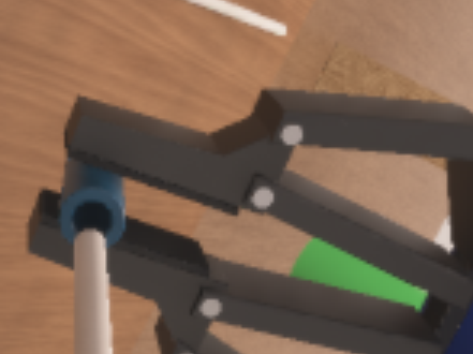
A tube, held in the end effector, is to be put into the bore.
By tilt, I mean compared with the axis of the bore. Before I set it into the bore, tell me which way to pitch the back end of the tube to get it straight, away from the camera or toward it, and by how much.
Toward the camera by 3.9°
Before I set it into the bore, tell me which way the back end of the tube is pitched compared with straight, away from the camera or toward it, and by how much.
Away from the camera by 3.9°
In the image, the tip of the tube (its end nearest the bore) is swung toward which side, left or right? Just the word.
left
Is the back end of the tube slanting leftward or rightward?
It slants rightward.
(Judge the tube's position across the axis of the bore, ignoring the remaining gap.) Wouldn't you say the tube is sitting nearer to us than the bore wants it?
No
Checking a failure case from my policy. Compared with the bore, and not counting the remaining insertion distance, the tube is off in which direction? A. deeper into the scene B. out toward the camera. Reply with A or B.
A
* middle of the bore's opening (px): [92, 220]
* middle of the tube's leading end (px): [89, 243]
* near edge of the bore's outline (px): [92, 201]
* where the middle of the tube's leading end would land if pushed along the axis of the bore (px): [89, 240]
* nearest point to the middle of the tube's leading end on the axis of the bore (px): [92, 222]
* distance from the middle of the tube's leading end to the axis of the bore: 4 mm
